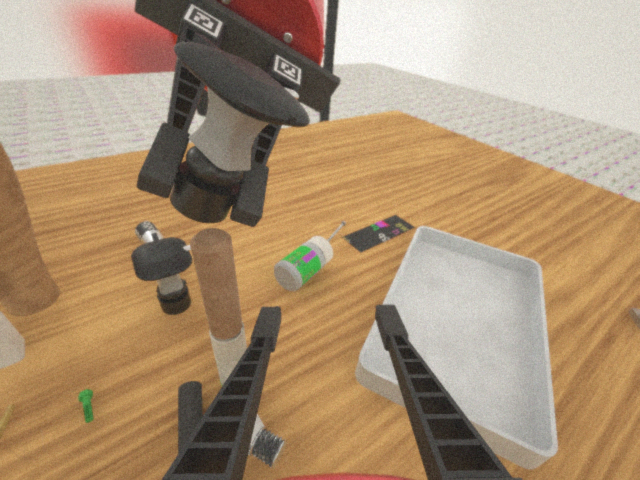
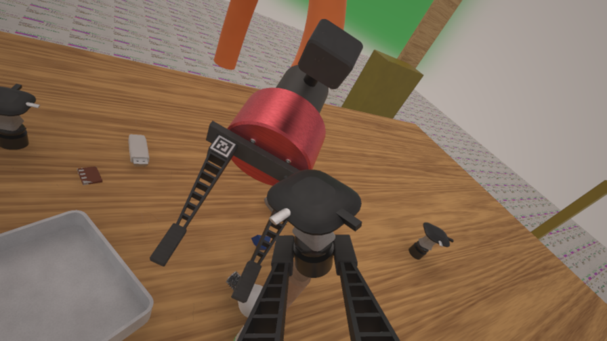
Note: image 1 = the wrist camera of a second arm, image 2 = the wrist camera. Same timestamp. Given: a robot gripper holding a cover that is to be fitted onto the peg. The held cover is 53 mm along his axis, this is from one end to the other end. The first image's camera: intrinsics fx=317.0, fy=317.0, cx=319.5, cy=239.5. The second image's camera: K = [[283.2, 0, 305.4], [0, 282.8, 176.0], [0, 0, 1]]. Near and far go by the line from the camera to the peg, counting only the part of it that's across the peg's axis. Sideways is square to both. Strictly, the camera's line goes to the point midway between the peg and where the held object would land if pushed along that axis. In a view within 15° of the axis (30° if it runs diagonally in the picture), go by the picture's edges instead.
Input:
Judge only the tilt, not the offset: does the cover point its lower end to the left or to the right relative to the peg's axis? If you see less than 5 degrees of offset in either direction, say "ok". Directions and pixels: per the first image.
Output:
Left

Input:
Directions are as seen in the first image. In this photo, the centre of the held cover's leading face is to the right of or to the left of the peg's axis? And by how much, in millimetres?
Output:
Left, 1.7 mm
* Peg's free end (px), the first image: [210, 236]
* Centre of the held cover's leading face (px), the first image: [199, 205]
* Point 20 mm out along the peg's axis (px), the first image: [202, 194]
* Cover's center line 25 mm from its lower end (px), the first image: [221, 149]
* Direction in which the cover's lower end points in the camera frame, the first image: [-0.49, 0.72, 0.49]
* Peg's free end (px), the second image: [300, 271]
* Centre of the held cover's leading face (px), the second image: [313, 261]
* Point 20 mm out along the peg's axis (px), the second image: [314, 253]
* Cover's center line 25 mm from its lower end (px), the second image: [313, 231]
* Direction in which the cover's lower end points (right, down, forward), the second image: [0.02, 0.79, 0.61]
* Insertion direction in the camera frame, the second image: [-0.42, 0.71, 0.56]
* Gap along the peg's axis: 14.5 mm
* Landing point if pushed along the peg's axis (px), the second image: [303, 274]
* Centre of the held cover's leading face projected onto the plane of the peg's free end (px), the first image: [205, 235]
